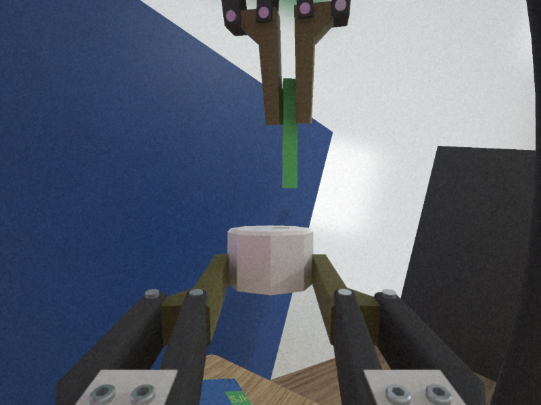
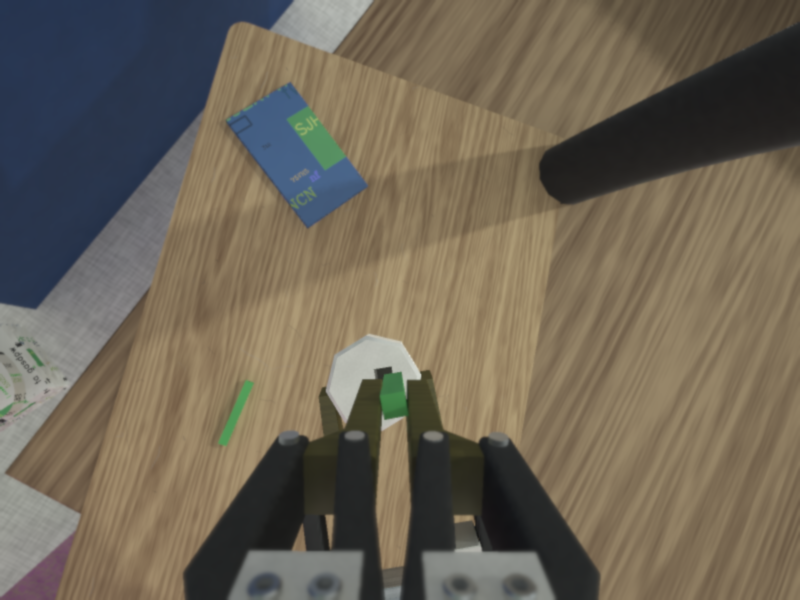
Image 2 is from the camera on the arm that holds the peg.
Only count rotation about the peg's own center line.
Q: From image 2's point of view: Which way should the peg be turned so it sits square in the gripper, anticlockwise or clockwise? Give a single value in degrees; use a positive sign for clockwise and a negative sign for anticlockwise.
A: 10.6
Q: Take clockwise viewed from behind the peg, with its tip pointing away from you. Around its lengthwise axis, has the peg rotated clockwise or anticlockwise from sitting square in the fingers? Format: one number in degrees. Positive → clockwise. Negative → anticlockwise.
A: -10.6
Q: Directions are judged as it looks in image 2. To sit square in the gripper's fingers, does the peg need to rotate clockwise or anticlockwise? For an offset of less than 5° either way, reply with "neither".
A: clockwise
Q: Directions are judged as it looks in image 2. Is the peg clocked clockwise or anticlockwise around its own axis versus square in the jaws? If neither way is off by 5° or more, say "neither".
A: anticlockwise
